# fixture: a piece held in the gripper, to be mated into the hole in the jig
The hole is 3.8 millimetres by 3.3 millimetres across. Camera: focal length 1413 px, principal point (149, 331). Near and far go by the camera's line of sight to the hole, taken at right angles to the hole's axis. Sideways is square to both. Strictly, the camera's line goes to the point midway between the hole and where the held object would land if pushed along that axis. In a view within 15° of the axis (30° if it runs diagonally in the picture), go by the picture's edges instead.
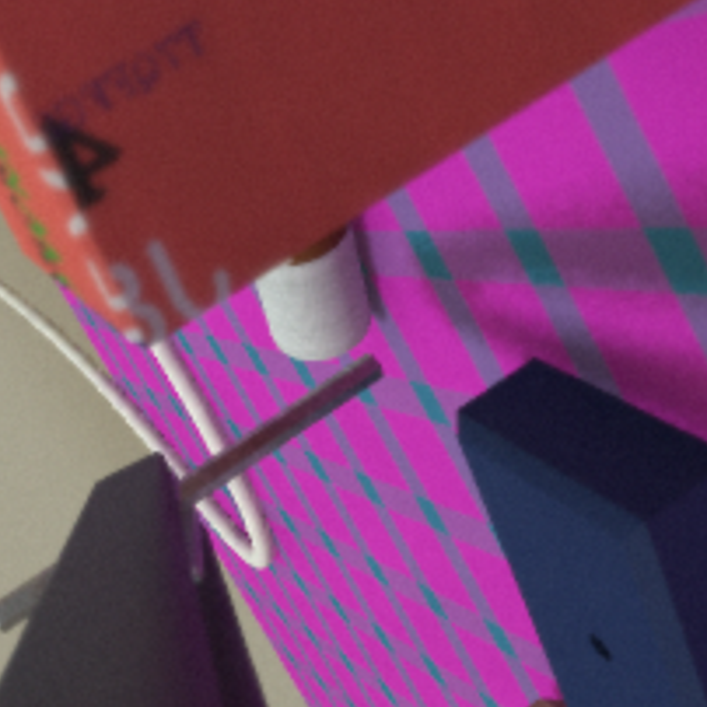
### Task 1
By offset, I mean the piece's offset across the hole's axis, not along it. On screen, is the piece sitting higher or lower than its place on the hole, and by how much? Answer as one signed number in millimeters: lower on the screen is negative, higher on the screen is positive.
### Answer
+38.9 mm
